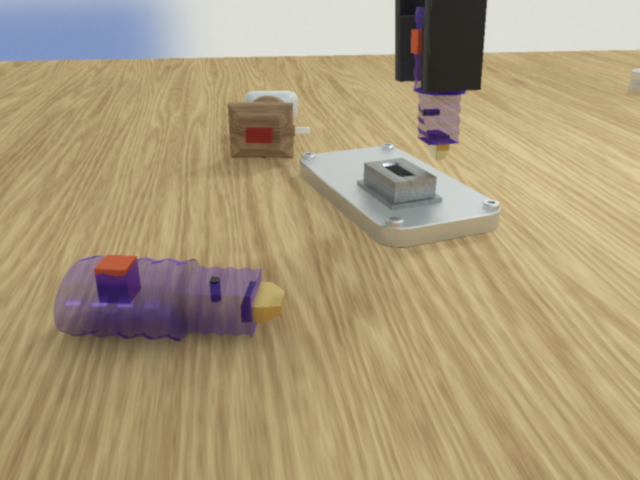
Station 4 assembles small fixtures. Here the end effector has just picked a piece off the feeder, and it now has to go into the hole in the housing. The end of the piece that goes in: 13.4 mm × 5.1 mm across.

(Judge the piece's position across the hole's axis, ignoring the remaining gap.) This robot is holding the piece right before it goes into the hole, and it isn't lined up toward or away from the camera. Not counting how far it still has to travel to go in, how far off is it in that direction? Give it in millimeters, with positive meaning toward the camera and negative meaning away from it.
-7.7 mm
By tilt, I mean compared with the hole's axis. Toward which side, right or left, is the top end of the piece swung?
left
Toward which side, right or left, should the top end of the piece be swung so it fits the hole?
right
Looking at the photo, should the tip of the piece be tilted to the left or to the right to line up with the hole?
To the left.
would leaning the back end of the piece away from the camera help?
no
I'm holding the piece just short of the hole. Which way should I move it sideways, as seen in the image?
Left.
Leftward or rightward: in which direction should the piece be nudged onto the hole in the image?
Leftward
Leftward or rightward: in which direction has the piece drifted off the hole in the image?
Rightward
